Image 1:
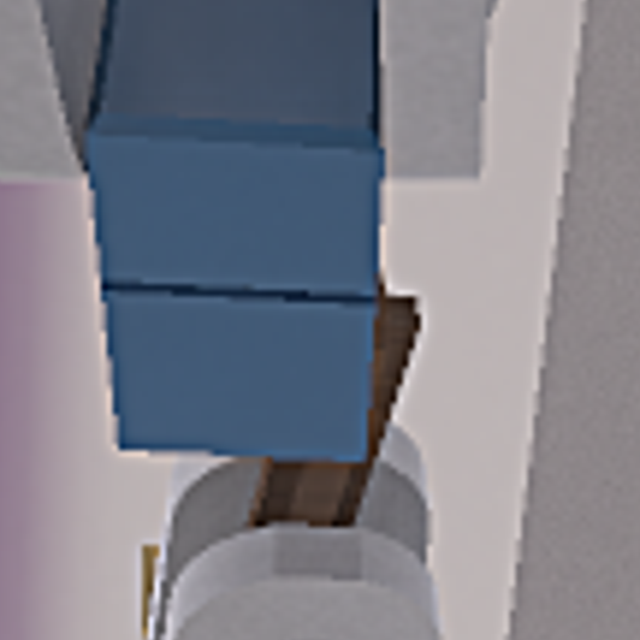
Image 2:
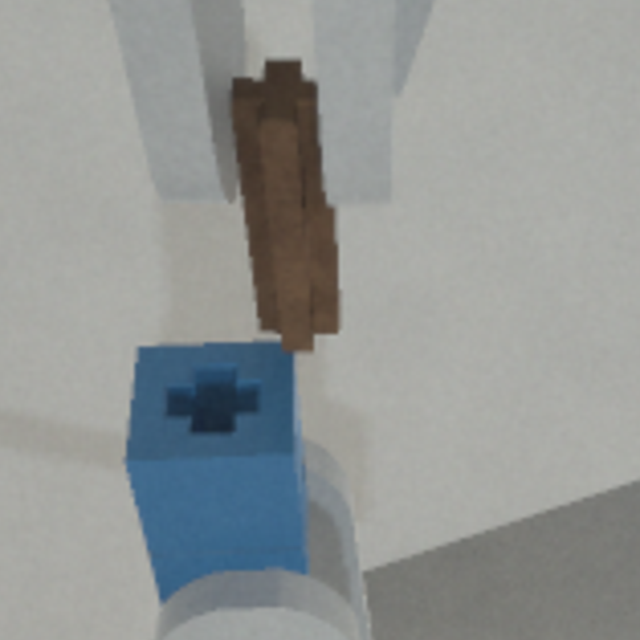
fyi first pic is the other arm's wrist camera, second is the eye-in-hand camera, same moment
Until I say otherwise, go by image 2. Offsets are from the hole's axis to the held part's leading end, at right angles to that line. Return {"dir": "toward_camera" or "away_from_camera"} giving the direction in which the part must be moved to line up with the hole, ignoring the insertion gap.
{"dir": "toward_camera"}

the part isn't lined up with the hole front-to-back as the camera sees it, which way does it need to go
forward, toward the camera

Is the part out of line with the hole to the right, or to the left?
right

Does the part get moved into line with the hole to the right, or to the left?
left

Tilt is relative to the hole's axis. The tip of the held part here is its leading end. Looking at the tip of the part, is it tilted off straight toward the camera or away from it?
Away
